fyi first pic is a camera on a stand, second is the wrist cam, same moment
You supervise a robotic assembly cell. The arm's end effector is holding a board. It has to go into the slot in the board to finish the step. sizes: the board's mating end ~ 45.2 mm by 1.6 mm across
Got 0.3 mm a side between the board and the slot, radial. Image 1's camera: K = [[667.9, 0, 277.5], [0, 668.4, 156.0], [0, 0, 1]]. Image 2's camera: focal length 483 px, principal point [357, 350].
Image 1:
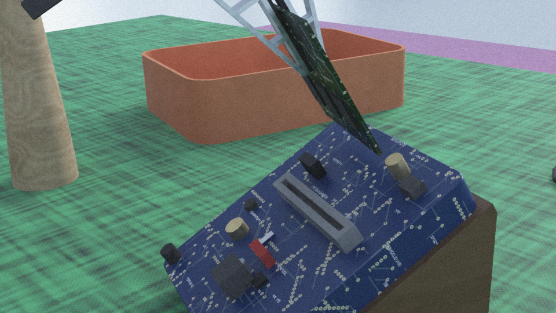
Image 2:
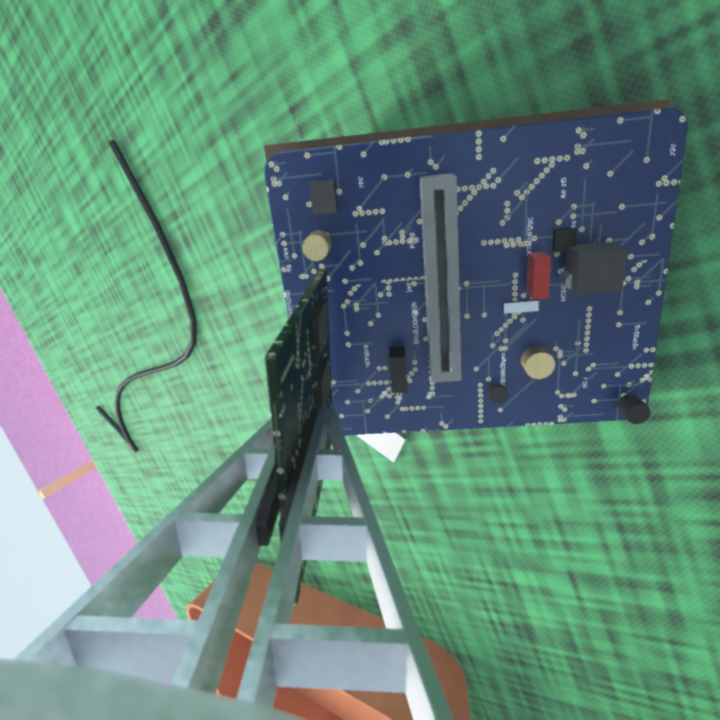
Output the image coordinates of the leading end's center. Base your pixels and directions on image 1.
[352, 132]

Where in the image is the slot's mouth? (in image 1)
[309, 202]

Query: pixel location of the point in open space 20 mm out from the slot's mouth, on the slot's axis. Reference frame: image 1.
[281, 161]

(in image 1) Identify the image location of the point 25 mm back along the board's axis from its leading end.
[321, 80]

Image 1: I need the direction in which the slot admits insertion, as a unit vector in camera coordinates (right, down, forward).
[0.50, 0.72, 0.49]

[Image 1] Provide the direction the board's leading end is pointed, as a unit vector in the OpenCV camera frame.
[0.49, 0.72, 0.50]

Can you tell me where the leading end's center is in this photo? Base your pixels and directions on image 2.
[327, 354]

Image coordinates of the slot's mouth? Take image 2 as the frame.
[442, 287]

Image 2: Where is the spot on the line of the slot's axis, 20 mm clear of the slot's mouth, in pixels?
[453, 313]

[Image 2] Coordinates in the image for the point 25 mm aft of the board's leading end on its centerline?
[313, 399]

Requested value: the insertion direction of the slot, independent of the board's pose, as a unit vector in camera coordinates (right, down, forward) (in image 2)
[0.06, -0.38, 0.92]

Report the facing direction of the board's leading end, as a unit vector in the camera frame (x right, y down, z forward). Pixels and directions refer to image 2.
[0.06, -0.37, 0.93]

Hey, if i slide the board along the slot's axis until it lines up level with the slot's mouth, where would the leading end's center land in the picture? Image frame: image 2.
[328, 352]

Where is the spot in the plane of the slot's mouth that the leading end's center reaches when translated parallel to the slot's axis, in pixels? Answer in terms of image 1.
[354, 136]

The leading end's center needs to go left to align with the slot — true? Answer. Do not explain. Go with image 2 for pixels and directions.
No

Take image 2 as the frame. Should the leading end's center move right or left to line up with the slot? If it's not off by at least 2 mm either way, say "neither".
Right

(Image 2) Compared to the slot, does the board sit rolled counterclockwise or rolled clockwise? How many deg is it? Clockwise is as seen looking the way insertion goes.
5° clockwise

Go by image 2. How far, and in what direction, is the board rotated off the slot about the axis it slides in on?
5 degrees clockwise

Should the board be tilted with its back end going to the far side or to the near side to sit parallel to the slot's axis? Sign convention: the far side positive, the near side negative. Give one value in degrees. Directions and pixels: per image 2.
1

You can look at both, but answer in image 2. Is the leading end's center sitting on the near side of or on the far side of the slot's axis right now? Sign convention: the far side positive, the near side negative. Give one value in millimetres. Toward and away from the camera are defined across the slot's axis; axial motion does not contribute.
18

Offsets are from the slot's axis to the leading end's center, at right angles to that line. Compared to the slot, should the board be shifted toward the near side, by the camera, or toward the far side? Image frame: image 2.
Toward the near side, 18 mm.

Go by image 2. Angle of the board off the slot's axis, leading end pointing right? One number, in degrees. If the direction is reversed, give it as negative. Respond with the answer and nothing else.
0
